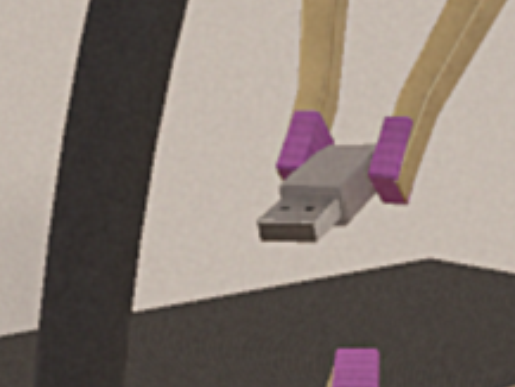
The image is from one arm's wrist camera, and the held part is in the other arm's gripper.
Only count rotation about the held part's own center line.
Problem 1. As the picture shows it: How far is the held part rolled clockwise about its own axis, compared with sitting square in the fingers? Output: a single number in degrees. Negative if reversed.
-5

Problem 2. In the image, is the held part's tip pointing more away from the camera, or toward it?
Toward

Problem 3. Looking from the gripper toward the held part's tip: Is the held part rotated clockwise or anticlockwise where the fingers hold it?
Clockwise
